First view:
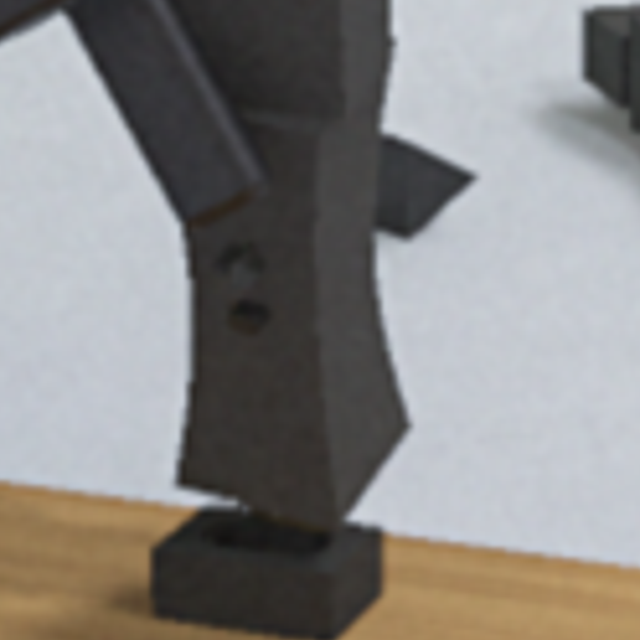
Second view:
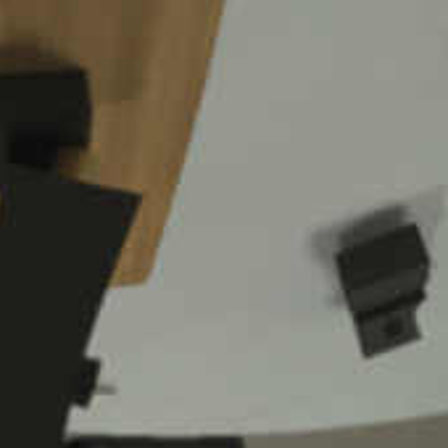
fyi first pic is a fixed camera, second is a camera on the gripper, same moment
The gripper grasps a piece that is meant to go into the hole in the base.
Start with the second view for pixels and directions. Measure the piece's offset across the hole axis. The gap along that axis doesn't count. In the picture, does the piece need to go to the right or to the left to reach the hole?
It needs to go to the left.
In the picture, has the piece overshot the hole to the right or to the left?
It has overshot to the right.
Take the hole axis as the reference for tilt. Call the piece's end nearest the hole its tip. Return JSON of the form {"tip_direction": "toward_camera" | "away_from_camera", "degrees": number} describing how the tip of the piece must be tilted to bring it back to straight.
{"tip_direction": "away_from_camera", "degrees": 4}
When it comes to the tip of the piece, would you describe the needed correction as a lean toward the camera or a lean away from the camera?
Away
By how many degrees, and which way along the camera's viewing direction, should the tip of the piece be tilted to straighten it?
4° away from the camera
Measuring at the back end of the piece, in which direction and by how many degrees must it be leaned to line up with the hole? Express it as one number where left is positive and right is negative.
-18°
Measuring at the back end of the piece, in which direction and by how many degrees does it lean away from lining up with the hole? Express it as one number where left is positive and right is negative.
+18°
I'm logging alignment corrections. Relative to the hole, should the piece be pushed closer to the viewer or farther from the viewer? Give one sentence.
It should be pushed closer to the viewer.
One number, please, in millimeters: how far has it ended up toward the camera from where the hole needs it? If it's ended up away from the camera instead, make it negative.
-1.2 mm
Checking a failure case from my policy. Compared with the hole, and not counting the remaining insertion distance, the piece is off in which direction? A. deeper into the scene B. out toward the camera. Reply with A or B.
A
